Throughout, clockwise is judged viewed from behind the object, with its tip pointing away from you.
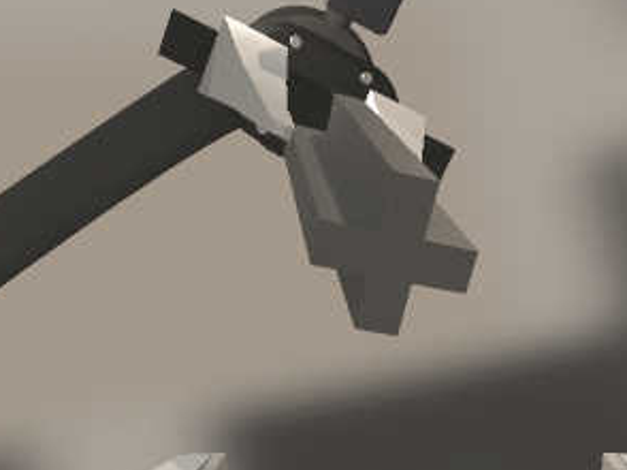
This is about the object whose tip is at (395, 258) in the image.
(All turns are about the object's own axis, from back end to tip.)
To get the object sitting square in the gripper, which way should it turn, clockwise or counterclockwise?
Counterclockwise
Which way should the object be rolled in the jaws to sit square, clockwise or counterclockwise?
Counterclockwise
